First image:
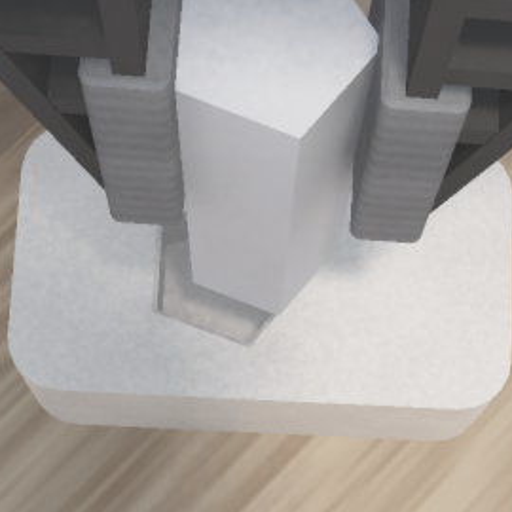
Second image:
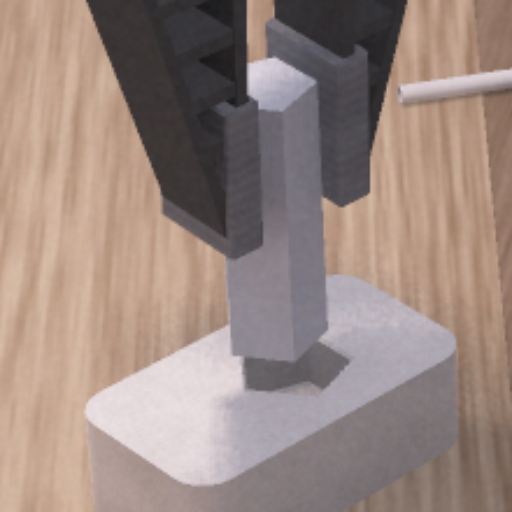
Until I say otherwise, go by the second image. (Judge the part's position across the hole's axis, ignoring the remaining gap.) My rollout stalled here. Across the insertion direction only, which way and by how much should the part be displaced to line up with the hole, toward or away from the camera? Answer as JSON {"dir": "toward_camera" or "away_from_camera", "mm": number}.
{"dir": "away_from_camera", "mm": 2.9}
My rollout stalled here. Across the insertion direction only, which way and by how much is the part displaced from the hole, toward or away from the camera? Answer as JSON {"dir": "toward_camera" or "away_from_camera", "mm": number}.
{"dir": "toward_camera", "mm": 2.9}
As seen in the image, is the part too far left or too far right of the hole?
Too far left
